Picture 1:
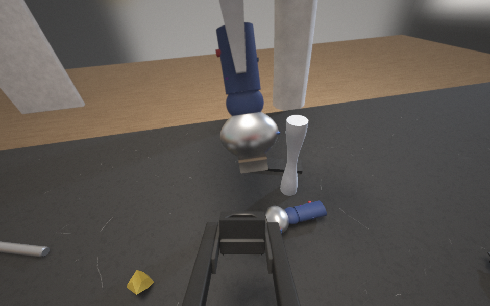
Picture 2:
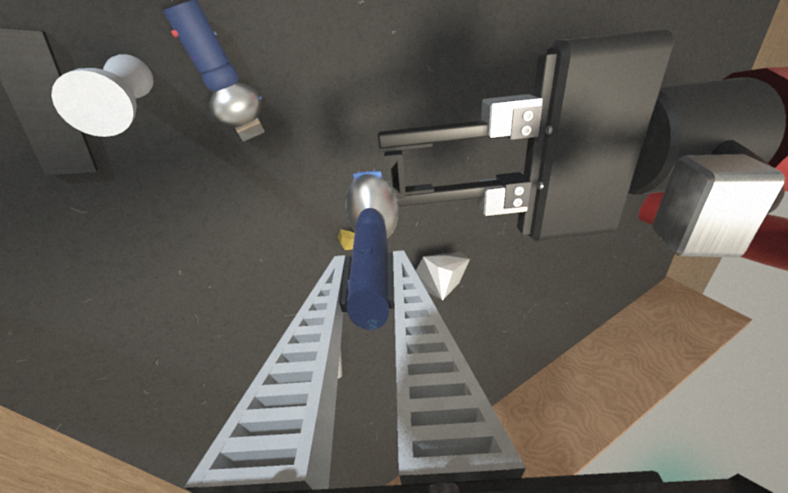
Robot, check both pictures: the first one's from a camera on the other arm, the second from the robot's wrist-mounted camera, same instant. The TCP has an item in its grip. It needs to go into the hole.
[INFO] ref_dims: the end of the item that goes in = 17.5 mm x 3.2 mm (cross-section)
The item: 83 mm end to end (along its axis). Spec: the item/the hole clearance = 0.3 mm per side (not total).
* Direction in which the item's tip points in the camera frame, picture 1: [0.14, 0.97, 0.20]
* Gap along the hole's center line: 24.7 mm
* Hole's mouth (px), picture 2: (395, 178)
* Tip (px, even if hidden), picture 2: (373, 183)
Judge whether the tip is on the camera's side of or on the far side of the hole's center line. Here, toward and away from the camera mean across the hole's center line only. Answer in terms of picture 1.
Far side
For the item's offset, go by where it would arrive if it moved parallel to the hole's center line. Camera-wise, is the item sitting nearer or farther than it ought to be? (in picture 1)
farther
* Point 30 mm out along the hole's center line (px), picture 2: (395, 198)
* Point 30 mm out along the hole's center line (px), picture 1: (242, 167)
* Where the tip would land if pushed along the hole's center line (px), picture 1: (253, 207)
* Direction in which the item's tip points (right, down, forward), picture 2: [-0.03, -0.65, 0.76]
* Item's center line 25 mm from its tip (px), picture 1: (248, 132)
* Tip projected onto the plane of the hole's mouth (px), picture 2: (375, 167)
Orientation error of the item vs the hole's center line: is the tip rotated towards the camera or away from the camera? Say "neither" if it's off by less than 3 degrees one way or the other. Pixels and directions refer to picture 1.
neither
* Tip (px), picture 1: (254, 171)
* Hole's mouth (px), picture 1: (242, 215)
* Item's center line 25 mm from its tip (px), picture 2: (372, 210)
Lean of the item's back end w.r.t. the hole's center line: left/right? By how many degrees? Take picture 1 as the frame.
8 degrees left
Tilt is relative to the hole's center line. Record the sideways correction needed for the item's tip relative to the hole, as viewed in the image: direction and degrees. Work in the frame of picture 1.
Left, 8°
